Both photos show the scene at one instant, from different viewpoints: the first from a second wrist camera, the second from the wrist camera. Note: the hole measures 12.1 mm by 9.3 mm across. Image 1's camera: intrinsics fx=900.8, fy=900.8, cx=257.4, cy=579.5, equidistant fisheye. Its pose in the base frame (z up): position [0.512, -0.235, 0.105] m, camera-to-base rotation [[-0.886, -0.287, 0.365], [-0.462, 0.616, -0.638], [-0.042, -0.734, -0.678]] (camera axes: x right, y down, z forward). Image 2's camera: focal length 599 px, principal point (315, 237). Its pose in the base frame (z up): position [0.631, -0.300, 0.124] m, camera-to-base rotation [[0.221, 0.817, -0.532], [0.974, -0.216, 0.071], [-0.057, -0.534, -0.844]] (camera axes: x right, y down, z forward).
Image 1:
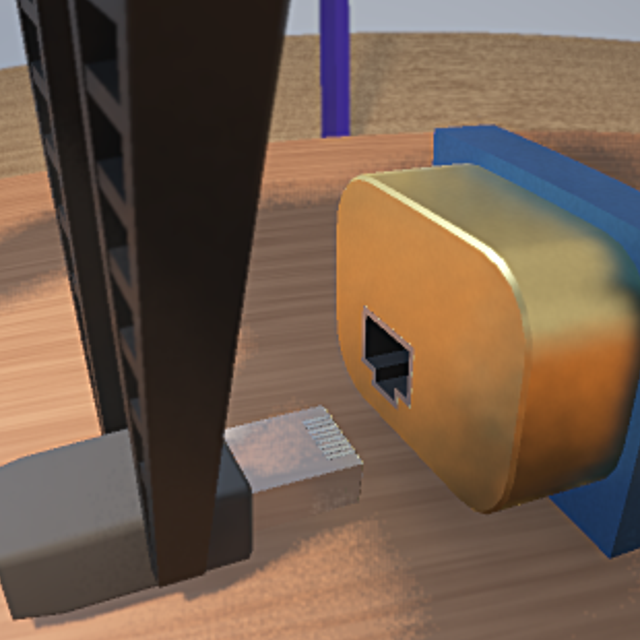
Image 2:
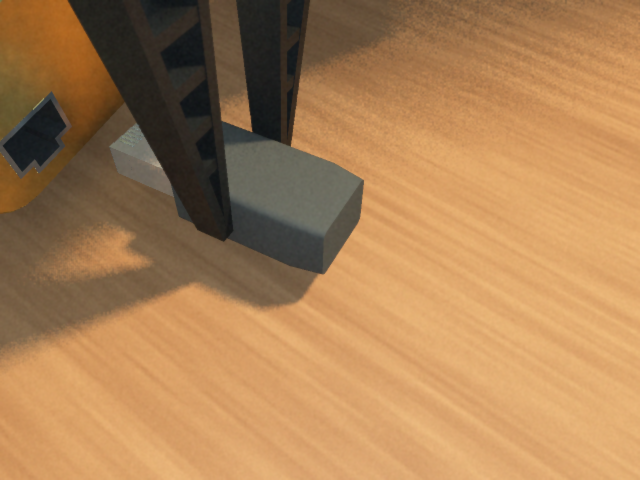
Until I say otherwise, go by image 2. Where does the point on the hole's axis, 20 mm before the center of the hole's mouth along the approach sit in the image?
(124, 173)

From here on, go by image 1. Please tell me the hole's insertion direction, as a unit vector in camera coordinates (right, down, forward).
[0.93, -0.28, 0.24]

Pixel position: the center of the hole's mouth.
(386, 355)

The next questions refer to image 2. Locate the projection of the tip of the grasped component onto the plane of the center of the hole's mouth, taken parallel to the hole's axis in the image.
(86, 122)

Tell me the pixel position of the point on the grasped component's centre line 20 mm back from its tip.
(221, 177)

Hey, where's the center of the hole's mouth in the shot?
(36, 135)

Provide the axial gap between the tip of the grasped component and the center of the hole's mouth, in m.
0.0115

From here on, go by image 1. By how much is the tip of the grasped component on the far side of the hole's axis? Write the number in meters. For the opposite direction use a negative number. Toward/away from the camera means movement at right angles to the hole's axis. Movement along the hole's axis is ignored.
-0.0047

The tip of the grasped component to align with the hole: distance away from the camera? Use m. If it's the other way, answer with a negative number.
0.0047

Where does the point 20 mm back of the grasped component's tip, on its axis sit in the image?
(190, 492)

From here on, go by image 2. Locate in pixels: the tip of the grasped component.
(133, 141)

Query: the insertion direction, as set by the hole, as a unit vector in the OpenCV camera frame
[-0.88, -0.37, 0.29]

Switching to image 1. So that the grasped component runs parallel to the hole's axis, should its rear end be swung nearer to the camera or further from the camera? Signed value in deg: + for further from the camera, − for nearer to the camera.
0

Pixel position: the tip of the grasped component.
(341, 452)

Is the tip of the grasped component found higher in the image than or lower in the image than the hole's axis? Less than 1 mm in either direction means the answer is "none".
Lower

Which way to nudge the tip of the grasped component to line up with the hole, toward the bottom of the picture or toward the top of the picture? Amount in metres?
0.0110 m up

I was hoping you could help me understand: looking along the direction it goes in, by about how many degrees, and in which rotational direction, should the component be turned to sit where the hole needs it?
8° counterclockwise

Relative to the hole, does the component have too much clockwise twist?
Yes.

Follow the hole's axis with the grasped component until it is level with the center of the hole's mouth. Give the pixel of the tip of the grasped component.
(421, 432)

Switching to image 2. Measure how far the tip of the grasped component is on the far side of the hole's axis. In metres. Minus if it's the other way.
0.0104
